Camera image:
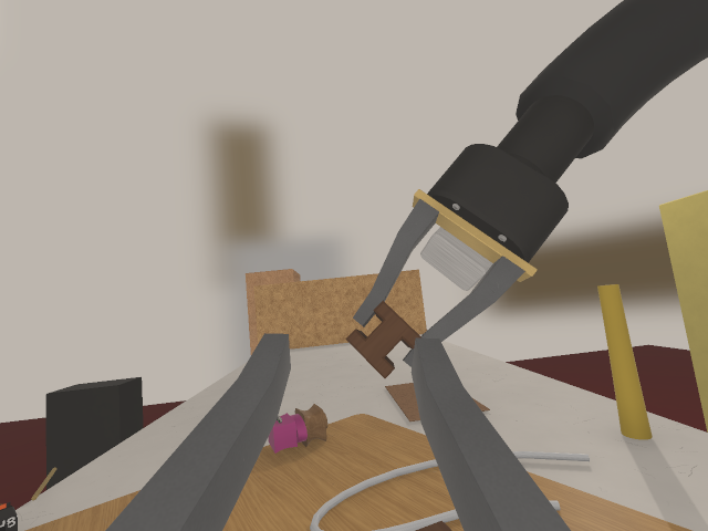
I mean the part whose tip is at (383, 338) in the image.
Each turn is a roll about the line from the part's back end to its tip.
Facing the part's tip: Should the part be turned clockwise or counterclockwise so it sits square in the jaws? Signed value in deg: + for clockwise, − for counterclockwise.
-5

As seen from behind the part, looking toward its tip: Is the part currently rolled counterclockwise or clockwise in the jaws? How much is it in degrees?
counterclockwise, 5°

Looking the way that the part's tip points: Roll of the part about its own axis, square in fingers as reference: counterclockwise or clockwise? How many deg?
counterclockwise, 5°
